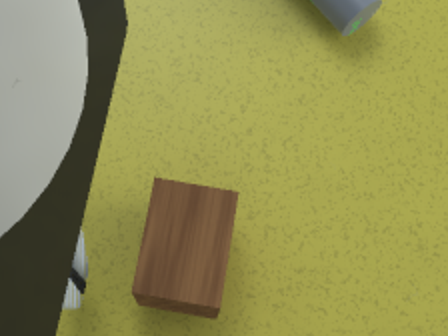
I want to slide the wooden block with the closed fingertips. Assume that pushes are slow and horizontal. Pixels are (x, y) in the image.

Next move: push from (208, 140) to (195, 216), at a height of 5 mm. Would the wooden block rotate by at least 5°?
No
